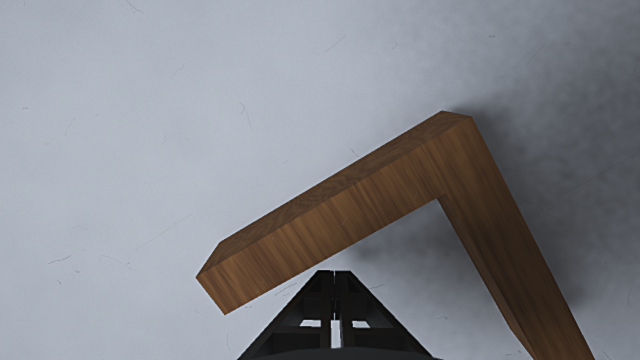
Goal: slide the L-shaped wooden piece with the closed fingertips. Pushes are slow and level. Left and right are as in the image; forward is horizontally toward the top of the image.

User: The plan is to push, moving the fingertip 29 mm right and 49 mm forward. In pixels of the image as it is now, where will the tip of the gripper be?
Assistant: (429, 138)

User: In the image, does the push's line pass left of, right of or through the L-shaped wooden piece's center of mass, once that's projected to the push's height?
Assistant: Left of it

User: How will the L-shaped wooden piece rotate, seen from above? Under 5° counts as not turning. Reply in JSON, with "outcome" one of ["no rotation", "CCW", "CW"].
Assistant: {"outcome": "CW"}
